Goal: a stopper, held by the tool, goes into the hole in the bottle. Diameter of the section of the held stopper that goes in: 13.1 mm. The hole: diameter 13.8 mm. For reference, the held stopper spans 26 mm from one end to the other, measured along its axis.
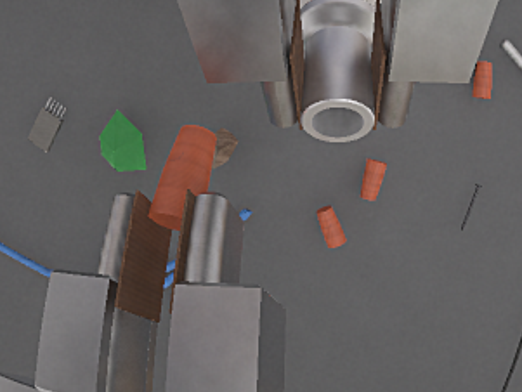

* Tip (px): [198, 135]
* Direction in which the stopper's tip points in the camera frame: [0.11, -0.88, 0.47]
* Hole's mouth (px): [337, 123]
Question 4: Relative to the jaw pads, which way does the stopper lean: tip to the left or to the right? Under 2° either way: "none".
Right
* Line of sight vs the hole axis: 55°
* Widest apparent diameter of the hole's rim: 52 px
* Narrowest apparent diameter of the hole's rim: 30 px
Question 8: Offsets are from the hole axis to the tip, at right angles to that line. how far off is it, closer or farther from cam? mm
farther, 12.2 mm
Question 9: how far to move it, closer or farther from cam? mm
closer, 12.2 mm
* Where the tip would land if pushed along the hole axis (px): [198, 132]
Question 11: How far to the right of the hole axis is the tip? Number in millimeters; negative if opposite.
-37.2
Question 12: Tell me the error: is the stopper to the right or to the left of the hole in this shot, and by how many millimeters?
To the left, 37.2 millimeters
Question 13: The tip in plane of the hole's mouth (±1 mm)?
Yes
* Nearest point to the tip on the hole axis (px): [337, 125]
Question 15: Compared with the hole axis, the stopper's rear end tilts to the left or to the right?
Left
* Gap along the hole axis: 0.8 mm
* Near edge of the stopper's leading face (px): [196, 125]
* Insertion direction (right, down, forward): [0.00, -0.86, 0.50]
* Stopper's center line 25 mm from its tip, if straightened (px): [182, 218]
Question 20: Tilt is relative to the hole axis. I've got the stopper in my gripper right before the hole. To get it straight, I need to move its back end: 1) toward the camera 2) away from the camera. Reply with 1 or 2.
1
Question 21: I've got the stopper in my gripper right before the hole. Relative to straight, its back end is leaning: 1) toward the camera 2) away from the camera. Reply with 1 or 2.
2
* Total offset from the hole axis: 39.2 mm
